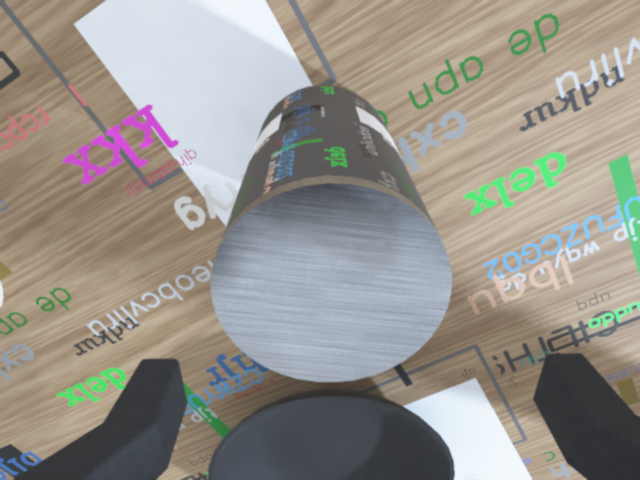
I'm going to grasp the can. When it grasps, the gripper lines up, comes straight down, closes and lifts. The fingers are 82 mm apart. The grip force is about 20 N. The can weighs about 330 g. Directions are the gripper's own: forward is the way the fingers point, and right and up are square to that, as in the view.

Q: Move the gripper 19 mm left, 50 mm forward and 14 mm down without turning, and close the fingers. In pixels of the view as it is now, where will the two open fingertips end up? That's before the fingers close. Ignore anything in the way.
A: (169, 301) and (412, 298)

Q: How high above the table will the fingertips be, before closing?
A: 99 mm

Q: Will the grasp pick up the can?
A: No

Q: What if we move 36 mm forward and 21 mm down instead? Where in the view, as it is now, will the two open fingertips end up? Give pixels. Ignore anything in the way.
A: (220, 346) and (477, 342)

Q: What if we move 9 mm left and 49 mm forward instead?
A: (192, 268) and (447, 265)
